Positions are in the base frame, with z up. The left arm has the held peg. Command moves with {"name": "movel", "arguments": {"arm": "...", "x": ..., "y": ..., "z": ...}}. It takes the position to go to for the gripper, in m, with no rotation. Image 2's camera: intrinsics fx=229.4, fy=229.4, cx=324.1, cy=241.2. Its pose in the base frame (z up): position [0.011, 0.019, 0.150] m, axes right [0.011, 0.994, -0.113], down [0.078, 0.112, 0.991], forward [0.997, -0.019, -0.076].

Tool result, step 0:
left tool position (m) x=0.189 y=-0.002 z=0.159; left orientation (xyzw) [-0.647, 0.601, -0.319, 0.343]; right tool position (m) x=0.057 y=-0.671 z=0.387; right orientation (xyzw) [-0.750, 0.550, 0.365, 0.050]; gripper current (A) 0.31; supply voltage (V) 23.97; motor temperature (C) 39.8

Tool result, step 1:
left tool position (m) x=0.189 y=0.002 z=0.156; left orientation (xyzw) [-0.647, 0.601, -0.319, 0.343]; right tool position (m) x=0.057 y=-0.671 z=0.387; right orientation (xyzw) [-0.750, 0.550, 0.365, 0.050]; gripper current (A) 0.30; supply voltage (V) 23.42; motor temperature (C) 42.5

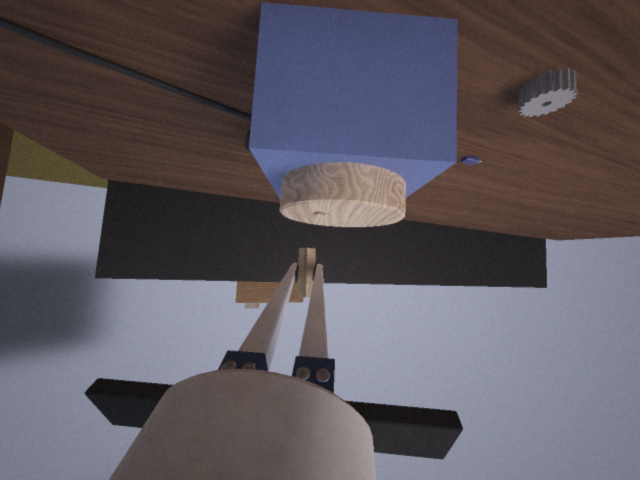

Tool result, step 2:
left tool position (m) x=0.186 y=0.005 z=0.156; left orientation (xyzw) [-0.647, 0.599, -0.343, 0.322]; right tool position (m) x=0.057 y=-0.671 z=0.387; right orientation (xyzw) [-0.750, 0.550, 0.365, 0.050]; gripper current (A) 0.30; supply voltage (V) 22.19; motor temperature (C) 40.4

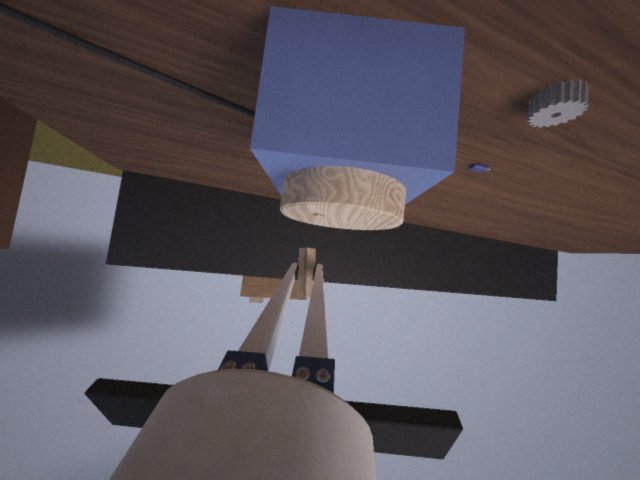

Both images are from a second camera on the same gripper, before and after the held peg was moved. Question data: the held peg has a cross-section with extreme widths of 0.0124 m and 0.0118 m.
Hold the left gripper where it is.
{"name": "movel", "arguments": {"arm": "left", "x": 0.186, "y": 0.005, "z": 0.156}}
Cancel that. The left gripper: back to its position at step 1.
{"name": "movel", "arguments": {"arm": "left", "x": 0.189, "y": 0.002, "z": 0.156}}
